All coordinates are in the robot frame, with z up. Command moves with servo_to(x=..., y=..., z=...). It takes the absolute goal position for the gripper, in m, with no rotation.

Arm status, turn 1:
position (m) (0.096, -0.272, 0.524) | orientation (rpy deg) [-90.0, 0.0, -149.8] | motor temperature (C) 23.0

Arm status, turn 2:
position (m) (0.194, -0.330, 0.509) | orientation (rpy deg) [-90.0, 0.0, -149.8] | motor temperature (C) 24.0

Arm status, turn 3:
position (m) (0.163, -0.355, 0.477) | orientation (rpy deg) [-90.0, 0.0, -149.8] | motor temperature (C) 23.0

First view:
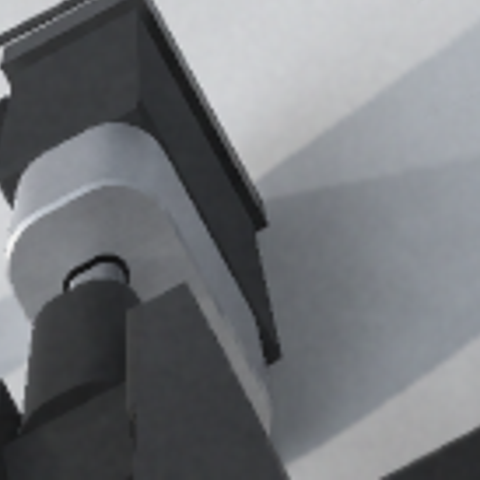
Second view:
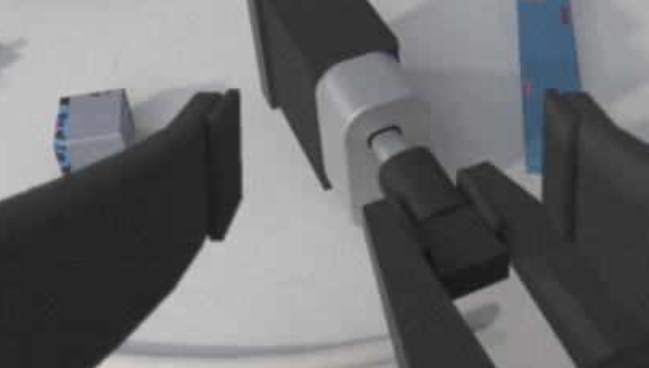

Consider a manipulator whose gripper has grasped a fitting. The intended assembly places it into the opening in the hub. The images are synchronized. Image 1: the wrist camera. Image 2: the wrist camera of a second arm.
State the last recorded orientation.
[-90.0, 0.0, -149.8]

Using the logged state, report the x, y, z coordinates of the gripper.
(0.163, -0.355, 0.477)

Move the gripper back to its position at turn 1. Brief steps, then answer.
Now at (0.163, -0.355, 0.477)
Move by (-0.067, 0.083, 0.047)
x: 0.163 - 0.067 = 0.096
y: -0.355 + 0.083 = -0.272
z: 0.477 + 0.047 = 0.524
Answer: servo_to(x=0.096, y=-0.272, z=0.524)
